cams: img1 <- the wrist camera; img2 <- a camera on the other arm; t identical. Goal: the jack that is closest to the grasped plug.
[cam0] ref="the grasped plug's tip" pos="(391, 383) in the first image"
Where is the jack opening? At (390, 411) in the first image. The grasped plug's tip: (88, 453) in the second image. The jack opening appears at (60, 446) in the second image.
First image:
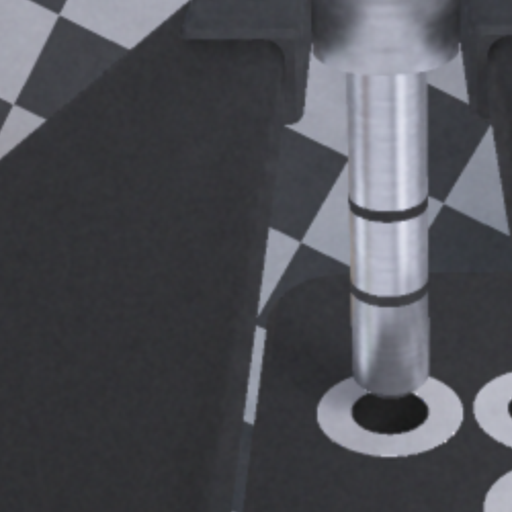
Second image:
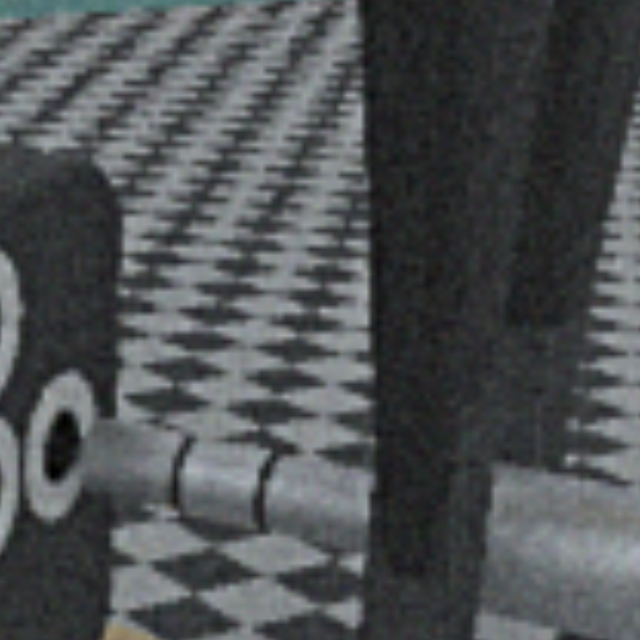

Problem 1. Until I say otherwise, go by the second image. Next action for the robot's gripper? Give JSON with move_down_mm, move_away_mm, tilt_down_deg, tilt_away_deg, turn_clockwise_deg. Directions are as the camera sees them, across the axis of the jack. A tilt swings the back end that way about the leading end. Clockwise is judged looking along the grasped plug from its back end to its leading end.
{"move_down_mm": 0.0, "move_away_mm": 0.1, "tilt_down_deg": 0, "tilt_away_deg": 0, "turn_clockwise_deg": 0}
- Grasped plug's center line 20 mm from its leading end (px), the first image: (387, 164)
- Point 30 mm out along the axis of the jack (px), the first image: (385, 80)
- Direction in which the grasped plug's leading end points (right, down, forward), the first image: [0.02, 0.96, 0.28]
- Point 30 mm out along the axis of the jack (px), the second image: (393, 517)
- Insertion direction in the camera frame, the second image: [-0.91, -0.26, 0.34]
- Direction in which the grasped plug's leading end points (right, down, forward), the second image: [-0.91, -0.26, 0.34]
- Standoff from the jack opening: 3 mm
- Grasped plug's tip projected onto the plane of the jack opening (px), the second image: (59, 446)
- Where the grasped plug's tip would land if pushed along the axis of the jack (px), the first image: (391, 411)
